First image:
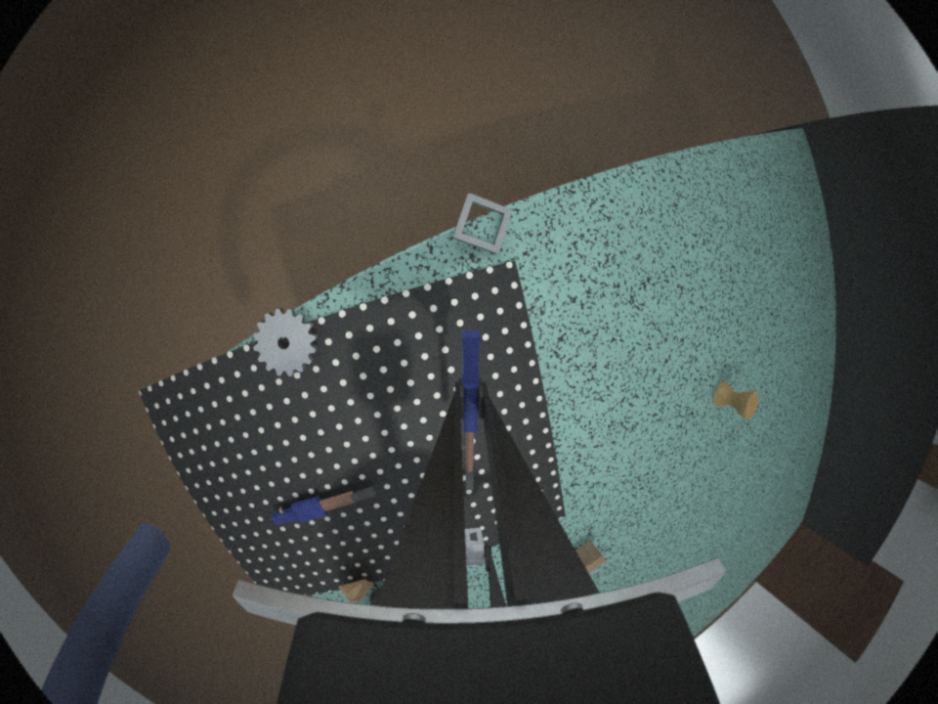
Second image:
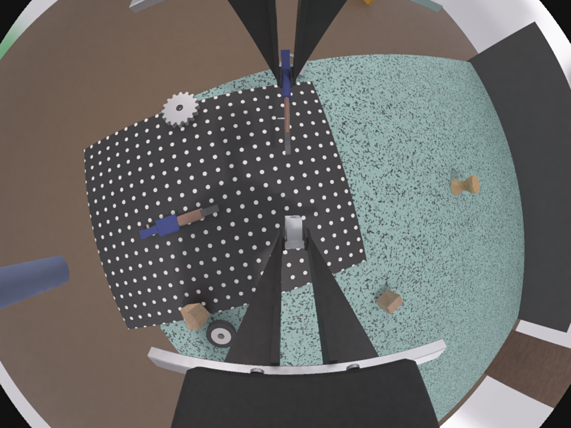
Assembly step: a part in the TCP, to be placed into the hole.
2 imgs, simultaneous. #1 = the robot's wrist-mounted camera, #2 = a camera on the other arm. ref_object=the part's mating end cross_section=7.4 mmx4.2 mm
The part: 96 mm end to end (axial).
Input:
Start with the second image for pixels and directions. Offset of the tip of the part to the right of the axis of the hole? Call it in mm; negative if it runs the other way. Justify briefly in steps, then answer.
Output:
Leading end at [287, 154], hole at [293, 217]
Gap along the axis ≈ 50.9 mm
Pushed straight in, it lands at [289, 217]
Its miss has a component of 3.9 px to the left
Scale that way ≈ 1.23 px/mm
Offset = 3.9 / 1.23 = 3.2 mm
=> -3.2
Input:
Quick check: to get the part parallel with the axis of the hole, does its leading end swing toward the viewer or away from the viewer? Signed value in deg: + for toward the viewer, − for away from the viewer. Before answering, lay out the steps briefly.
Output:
Leading end at [287, 154]
50 mm back along its center line: [286, 96]
If it were straight, that would be at [286, 96]
The difference has a component of 0.8 px toward the viewer
At about 0.47 px/mm, that's 0.8 / 0.47 = 1.7 mm
Its back end leans asin(1.7 / 50) = 2° that way, so its leading end points away from the viewer
=> 2
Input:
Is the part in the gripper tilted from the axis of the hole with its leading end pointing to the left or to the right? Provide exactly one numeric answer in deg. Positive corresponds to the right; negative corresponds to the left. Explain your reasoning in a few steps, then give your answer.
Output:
Leading end at [287, 154]
50 mm back along its center line: [286, 96]
If it were straight, that would be at [286, 96]
The difference has a component of 0.2 px to the right
At about 1.21 px/mm, that's 0.2 / 1.21 = 0.2 mm
Its back end leans asin(0.2 / 50) = 0° that way
=> 0
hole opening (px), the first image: [473, 536]
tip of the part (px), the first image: [469, 485]
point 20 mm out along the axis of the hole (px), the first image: [473, 518]
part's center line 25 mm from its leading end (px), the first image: [469, 454]
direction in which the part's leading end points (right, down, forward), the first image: [-0.01, 0.92, 0.39]
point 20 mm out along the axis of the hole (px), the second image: [292, 192]
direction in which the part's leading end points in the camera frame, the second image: [0.02, 0.98, 0.18]
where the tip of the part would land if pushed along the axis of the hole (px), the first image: [469, 536]
